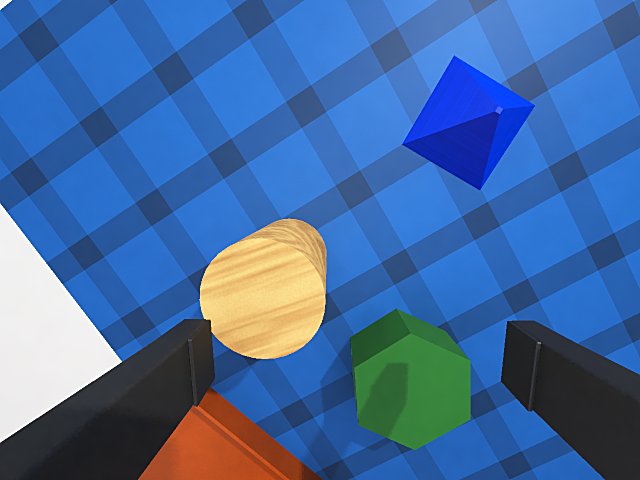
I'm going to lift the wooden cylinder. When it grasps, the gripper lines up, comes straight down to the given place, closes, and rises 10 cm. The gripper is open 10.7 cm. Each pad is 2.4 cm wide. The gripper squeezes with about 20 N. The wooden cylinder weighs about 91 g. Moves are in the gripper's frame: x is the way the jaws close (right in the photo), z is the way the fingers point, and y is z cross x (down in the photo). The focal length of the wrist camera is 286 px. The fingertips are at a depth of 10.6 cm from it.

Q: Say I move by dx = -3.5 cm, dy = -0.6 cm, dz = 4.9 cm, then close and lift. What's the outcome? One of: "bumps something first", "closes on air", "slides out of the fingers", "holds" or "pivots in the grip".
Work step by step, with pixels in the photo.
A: Open fingertips: (184, 290) and (381, 290)
Their height above the table: 3.9 cm
Way in: clear.
The fingers overlap it by 4.2 cm from their tips.
Width at the pads: 4.8 cm
Once gripped, the pads press on it head-on.
Weight: about 91 g
Center of mass: (279, 272), 1.2 cm horizontally from the middle of where it's gripped
The pads can hold that.
Answer: holds

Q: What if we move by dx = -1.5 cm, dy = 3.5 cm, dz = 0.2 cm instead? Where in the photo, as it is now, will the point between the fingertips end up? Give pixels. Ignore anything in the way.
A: (317, 428)

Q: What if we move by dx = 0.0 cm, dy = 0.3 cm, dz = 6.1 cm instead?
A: (346, 297)

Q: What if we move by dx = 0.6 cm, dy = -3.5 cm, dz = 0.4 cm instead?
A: (372, 255)

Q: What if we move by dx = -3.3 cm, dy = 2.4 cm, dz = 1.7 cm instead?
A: (277, 378)

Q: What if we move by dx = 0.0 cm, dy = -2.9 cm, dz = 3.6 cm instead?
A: (349, 252)

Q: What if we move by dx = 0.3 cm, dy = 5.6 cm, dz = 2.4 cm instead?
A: (356, 430)

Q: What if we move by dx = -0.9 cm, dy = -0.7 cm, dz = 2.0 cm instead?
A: (330, 309)

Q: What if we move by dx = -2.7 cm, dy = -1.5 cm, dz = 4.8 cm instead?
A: (296, 274)
